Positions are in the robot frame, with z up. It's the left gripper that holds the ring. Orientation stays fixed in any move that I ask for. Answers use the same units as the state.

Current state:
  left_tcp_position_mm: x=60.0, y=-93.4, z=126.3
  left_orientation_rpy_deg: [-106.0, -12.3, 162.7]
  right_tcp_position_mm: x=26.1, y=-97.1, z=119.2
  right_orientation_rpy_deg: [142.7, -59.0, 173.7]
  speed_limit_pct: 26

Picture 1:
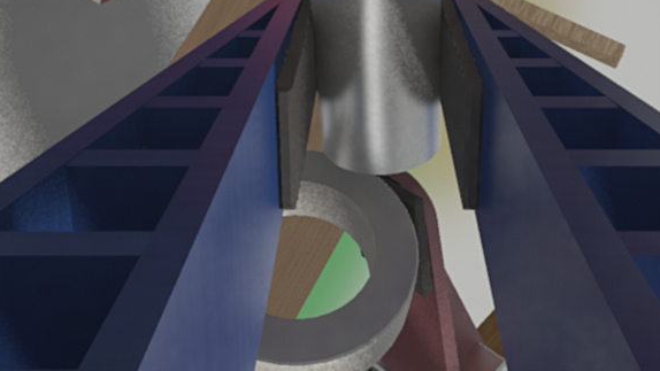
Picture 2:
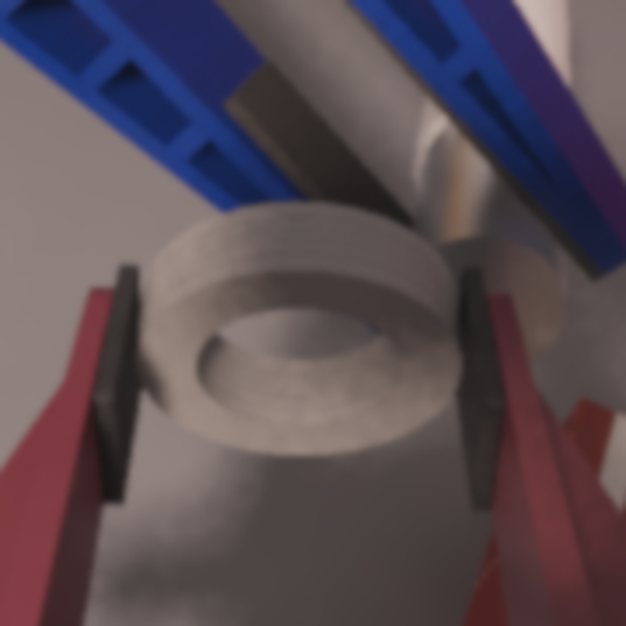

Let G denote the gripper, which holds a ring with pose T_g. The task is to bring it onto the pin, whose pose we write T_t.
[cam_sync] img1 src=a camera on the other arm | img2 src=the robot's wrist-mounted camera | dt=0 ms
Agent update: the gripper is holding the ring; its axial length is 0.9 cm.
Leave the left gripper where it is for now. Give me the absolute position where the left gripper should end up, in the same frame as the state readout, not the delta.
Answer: x=60.0, y=-93.4, z=126.3
